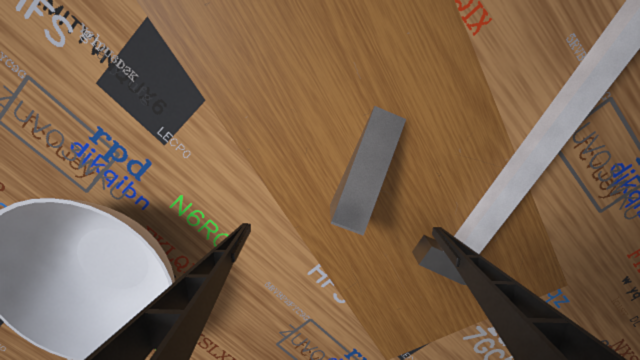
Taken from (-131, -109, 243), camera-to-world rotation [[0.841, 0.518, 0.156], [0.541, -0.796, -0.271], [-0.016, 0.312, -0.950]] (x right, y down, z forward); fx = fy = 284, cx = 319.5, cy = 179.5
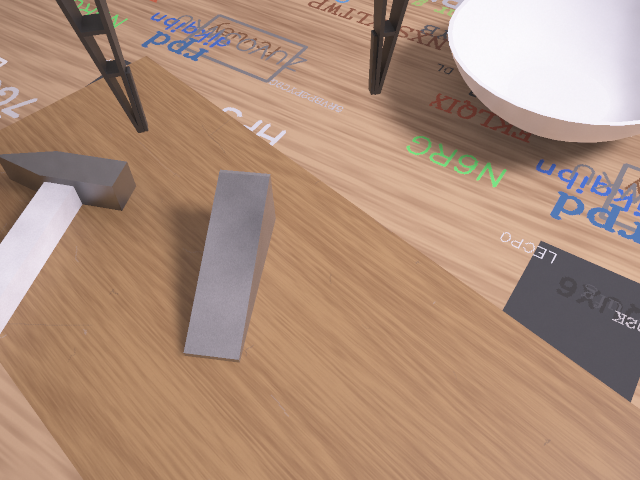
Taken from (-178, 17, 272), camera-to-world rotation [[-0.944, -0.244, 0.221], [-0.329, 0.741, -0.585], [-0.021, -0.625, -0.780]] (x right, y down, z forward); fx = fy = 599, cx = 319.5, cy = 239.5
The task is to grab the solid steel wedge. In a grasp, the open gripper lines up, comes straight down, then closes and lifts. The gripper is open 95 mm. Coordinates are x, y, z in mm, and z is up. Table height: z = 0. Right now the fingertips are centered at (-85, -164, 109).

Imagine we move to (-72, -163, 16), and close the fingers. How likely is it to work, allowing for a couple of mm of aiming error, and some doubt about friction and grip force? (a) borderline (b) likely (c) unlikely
b

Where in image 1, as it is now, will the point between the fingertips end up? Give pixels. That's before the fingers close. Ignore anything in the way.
(348, 182)
